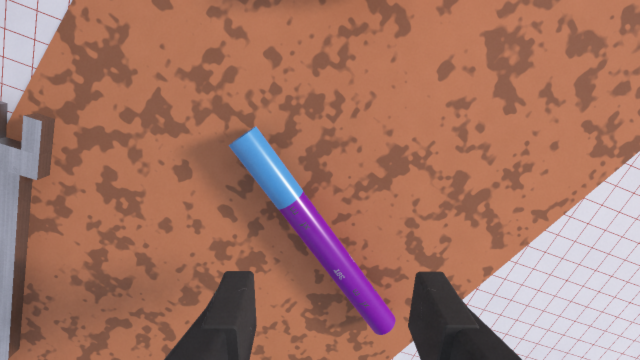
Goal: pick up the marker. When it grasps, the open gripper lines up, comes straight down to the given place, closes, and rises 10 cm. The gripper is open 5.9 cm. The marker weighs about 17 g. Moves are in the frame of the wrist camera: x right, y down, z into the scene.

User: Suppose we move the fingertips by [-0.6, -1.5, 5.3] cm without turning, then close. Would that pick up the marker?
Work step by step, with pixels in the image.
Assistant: Open fingertips: [264, 234] and [371, 235]
Their height above the table: 0.7 cm
Way in: clear.
The fingers overlap it by 0.9 cm from their tips.
Width at the pads: 3.5 cm
Once gripped, the pads press on it head-on.
Weight: about 17 g
Center of mass: [321, 240], 0.3 cm horizontally from the middle of where it's gripped
The pads can hold that.
Answer: Yes
